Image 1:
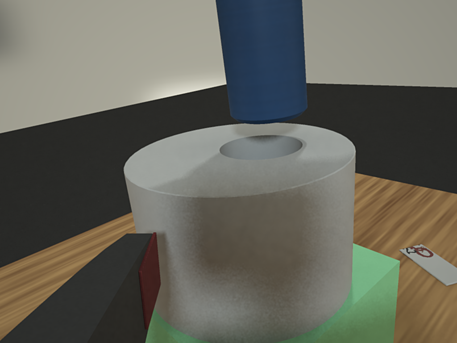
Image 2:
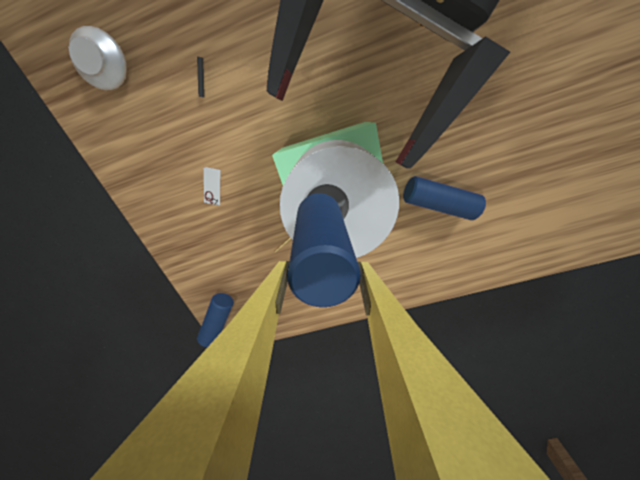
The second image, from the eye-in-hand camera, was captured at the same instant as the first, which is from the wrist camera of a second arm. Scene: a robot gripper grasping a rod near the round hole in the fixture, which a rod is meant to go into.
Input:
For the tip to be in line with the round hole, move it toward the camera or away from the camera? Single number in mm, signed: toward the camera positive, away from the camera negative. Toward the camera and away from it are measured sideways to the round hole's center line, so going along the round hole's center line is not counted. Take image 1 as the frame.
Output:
4.3

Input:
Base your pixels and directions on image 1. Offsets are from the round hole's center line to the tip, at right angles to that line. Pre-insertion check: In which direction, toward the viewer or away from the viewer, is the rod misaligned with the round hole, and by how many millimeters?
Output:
Away from the viewer, 4.3 mm

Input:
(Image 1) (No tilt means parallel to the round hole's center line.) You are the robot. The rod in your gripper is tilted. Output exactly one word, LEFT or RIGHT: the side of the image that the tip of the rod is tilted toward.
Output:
RIGHT

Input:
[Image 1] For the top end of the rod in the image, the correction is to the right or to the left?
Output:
right
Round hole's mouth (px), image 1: [260, 146]
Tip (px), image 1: [268, 114]
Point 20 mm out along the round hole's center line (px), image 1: [257, 94]
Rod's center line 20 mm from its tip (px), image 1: [264, 61]
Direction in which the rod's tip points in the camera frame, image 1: [0.13, 0.92, 0.38]
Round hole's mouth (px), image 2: [326, 206]
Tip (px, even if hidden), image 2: [318, 213]
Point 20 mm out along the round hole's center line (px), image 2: [327, 215]
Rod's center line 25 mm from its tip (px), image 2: [319, 227]
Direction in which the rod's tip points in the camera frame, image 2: [-0.03, -0.42, 0.91]
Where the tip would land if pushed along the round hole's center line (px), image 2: [319, 208]
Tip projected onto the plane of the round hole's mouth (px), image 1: [270, 142]

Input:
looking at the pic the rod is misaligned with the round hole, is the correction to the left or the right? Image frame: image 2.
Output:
to the right

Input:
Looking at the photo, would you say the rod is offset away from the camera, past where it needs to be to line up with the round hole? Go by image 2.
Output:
Yes

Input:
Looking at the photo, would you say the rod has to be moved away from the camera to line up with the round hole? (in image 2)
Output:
No
